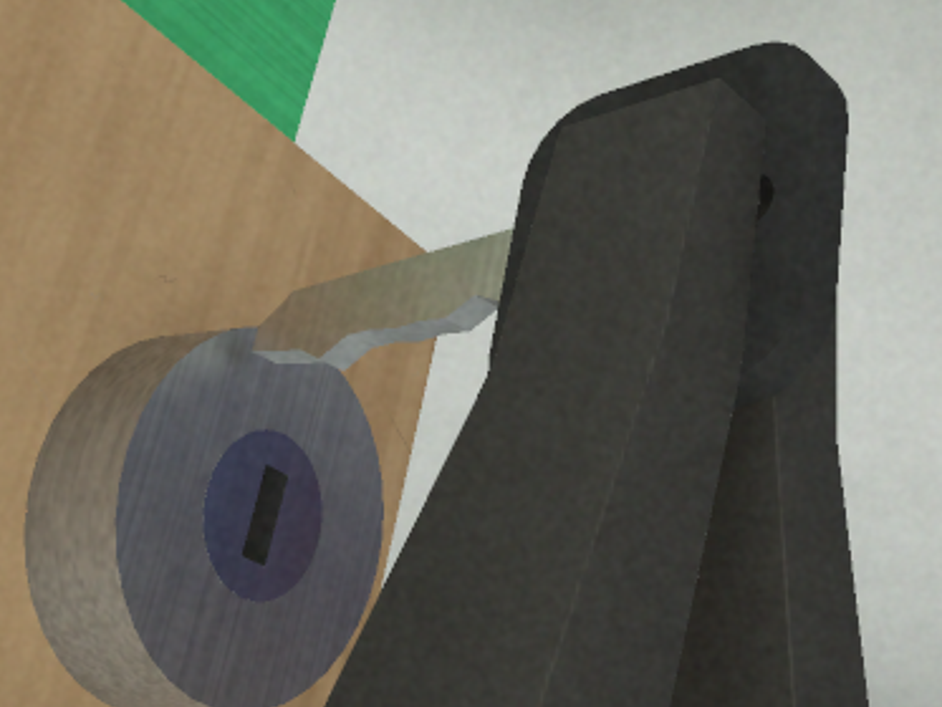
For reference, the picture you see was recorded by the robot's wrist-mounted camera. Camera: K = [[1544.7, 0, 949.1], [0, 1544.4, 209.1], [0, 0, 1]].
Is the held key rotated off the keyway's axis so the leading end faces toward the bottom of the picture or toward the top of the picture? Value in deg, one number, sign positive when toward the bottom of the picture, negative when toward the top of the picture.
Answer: 6

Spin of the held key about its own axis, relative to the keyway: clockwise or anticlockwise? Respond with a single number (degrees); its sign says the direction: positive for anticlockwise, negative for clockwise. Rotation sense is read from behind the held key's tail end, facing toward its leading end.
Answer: 0

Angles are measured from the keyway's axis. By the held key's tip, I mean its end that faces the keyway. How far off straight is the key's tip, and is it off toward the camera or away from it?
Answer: 10°, away from the camera

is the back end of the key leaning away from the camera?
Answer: no

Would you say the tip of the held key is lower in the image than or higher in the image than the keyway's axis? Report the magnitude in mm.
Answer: 12.8 mm higher

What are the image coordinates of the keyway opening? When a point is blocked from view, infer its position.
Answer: (265, 514)

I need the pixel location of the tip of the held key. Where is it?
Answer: (267, 345)

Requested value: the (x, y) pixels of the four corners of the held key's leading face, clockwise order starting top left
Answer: (258, 326), (283, 339), (276, 363), (251, 351)

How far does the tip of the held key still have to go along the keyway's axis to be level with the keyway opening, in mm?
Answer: 1.6 mm

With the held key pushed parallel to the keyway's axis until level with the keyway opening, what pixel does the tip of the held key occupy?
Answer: (250, 347)
